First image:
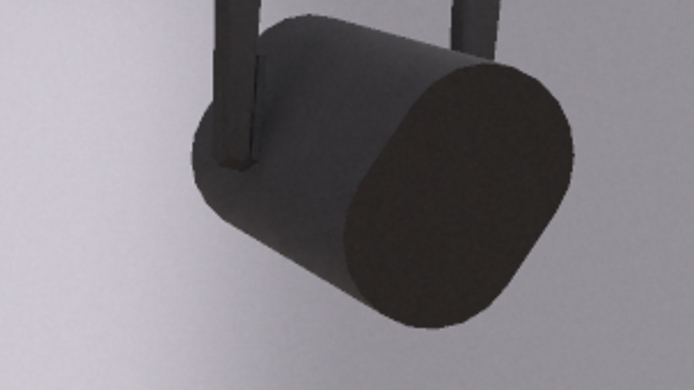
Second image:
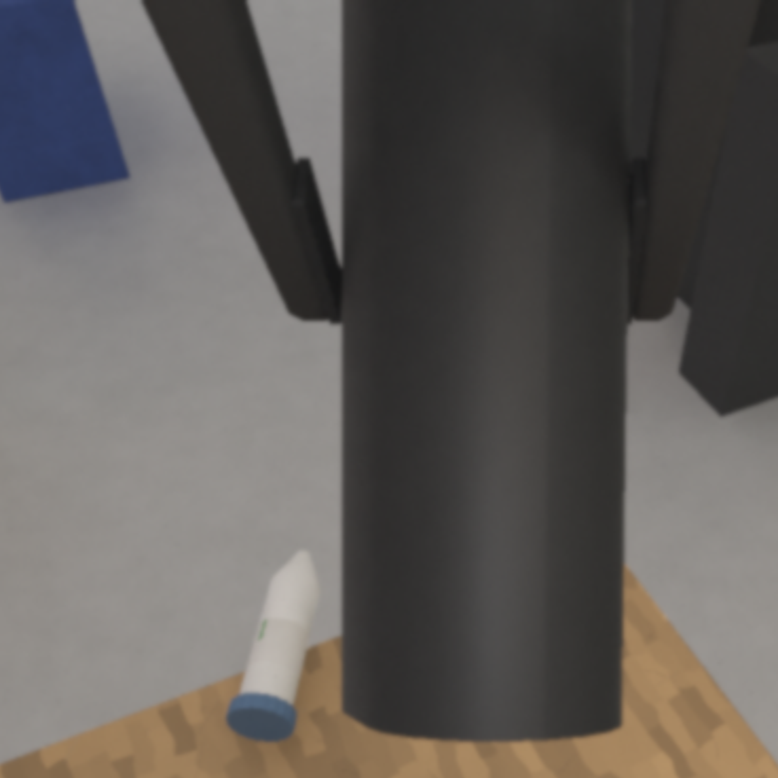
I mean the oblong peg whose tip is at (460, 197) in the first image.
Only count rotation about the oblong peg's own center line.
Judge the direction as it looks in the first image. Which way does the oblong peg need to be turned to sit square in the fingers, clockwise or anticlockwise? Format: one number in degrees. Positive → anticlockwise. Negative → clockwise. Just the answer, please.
23
